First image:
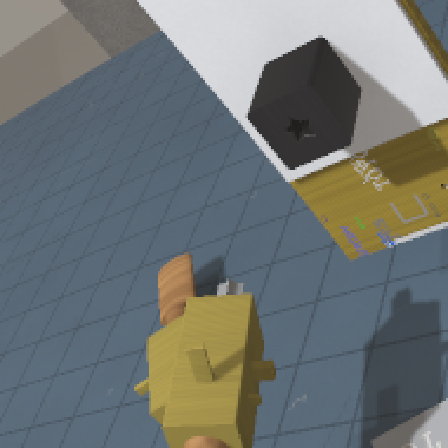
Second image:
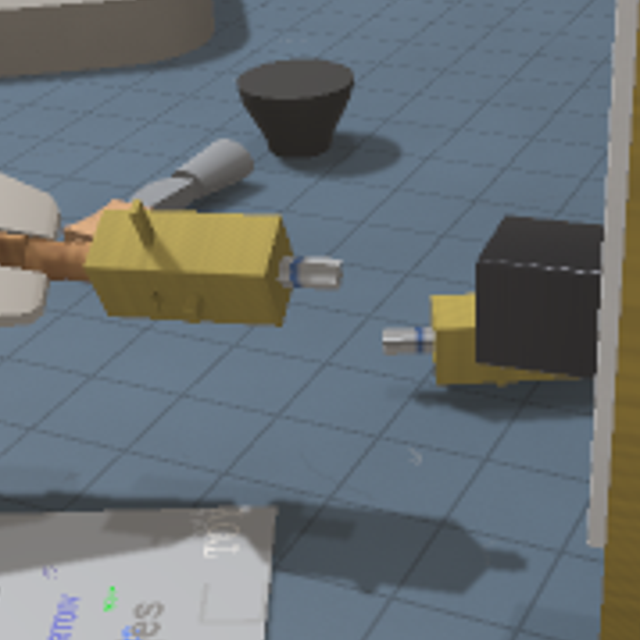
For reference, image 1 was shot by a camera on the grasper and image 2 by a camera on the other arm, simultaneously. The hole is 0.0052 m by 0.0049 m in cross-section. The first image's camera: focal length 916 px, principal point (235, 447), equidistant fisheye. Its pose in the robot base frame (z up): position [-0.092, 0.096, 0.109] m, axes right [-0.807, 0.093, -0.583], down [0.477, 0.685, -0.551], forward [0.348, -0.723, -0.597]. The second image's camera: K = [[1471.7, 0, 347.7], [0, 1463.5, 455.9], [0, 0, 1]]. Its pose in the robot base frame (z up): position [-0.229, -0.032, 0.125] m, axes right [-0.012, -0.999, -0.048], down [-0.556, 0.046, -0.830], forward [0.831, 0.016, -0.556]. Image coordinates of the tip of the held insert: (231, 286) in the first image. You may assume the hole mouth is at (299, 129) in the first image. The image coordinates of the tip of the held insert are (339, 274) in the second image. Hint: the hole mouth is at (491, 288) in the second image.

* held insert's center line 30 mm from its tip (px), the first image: (209, 431)
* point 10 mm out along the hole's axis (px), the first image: (290, 163)
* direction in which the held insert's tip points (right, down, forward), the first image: [0.10, -0.80, 0.60]
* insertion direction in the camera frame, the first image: [0.20, -0.81, 0.55]
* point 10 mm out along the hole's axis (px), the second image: (410, 279)
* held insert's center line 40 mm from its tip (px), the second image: (63, 261)
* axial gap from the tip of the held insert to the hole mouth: 24.7 mm
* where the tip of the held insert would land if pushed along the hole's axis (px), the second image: (520, 296)
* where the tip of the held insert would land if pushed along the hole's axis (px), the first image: (259, 192)
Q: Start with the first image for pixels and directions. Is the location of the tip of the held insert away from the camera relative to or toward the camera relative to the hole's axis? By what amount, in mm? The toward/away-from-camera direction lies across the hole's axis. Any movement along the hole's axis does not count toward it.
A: away, 16.1 mm
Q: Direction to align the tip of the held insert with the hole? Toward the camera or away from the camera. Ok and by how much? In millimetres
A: toward, 16.1 mm
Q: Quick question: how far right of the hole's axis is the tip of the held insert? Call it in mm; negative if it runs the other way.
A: -3.8
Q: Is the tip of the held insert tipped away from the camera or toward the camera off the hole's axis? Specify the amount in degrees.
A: away, 3°
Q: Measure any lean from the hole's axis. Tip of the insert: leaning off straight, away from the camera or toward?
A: Away
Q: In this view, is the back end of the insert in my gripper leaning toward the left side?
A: No
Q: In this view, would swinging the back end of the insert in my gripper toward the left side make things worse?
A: No
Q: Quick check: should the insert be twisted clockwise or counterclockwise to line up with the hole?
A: counterclockwise
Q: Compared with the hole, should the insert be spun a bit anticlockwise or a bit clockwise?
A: anticlockwise
